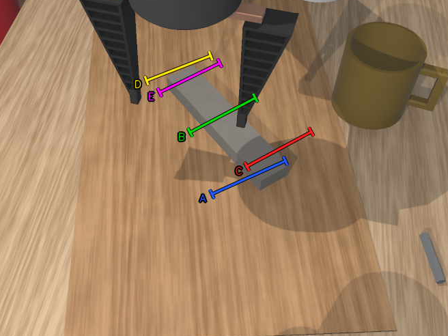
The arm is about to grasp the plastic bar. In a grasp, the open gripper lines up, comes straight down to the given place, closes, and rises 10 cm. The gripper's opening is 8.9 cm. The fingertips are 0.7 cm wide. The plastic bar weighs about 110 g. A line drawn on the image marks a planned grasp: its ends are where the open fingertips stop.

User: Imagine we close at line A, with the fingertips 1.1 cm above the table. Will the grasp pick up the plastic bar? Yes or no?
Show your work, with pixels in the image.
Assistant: Open fingertips: (211, 194) and (285, 160)
Way in: clear.
The fingers overlap it by 0.7 cm from their tips.
Width at the pads: 3.6 cm
Once gripped, the pads press on it head-on.
Weight: about 110 g
Center of mass: (223, 123), 7.9 cm horizontally from the middle of where it's gripped
The pads can hold that.
Answer: Yes
